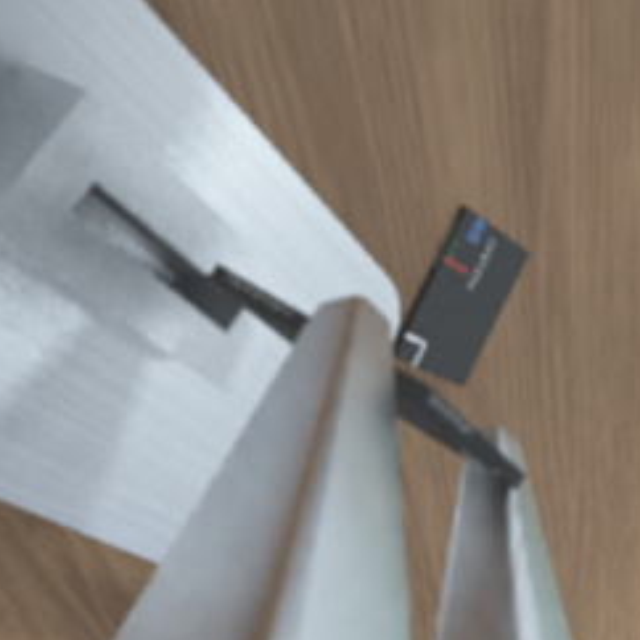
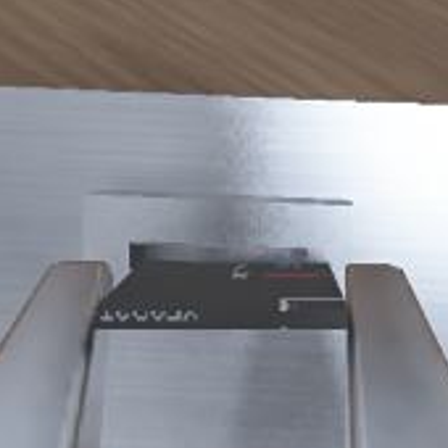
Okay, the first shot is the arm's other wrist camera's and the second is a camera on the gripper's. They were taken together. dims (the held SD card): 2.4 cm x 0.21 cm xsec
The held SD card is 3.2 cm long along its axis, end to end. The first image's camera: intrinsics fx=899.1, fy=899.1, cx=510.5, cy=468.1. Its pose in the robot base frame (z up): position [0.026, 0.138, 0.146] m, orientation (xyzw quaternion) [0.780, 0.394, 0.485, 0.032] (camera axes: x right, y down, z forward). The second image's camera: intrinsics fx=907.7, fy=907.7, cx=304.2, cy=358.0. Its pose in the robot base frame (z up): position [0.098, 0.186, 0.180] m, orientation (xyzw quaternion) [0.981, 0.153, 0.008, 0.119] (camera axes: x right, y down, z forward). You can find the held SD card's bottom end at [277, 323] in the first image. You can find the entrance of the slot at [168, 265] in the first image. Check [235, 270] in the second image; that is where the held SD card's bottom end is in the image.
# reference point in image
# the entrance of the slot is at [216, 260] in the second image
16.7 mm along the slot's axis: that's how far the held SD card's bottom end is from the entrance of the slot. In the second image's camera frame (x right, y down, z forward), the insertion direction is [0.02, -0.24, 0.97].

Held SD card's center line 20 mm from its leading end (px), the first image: [396, 395]
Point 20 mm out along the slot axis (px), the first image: [265, 322]
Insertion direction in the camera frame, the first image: [-0.73, -0.43, 0.53]
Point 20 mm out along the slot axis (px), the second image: [198, 281]
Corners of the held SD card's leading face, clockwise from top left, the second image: [141, 261], [328, 262], [328, 278], [142, 278]
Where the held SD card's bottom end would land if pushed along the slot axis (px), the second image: [246, 254]
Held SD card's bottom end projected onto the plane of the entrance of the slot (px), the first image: [199, 277]
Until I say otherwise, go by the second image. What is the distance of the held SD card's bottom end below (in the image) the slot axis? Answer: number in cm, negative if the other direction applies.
-0.10
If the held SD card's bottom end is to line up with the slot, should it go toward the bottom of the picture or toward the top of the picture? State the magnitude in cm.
0.10 cm down
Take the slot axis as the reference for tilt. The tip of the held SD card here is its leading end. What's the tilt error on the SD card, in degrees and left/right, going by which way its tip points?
3° left
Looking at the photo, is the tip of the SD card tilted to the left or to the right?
To the left.
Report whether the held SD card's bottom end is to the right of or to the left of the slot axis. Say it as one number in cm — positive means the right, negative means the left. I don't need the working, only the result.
+0.44
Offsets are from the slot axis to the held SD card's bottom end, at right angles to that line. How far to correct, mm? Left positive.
4.4 mm
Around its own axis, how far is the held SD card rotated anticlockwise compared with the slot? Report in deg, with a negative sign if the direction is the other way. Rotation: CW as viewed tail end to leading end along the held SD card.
+2
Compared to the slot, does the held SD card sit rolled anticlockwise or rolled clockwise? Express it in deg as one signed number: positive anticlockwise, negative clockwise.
+2
